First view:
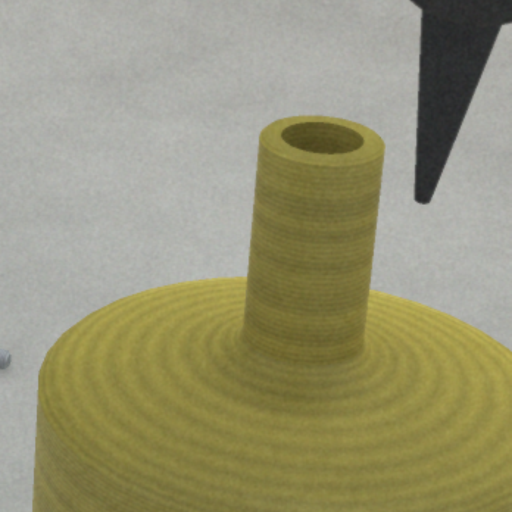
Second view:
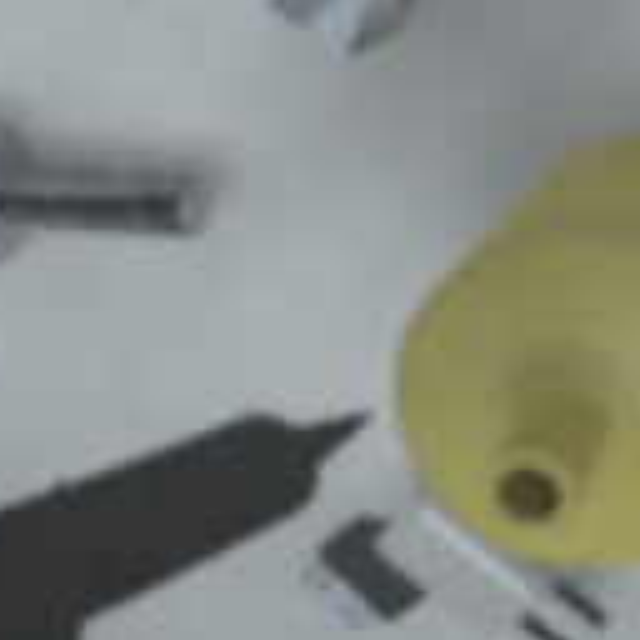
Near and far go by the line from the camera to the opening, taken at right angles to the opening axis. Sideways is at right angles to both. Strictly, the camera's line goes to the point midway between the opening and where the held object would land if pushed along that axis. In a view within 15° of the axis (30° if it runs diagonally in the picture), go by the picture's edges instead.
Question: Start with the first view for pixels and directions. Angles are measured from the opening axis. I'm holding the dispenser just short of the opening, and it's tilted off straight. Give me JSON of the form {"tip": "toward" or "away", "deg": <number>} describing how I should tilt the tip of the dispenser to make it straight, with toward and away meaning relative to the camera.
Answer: {"tip": "toward", "deg": 10}
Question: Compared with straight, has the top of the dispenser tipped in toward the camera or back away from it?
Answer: It has tipped 10 degrees in toward the camera.
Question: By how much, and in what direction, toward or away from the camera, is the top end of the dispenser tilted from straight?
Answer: 10° toward the camera
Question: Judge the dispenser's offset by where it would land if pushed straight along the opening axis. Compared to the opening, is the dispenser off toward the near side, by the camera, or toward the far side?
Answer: Toward the near side, 23.1 mm.
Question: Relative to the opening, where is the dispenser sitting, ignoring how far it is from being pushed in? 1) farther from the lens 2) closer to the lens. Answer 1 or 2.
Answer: 2
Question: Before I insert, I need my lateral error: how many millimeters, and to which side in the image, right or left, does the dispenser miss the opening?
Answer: 11.8 mm, right
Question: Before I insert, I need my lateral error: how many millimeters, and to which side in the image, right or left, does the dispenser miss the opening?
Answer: 11.8 mm, right
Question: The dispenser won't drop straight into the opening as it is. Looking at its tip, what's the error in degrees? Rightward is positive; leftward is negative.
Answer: -4°
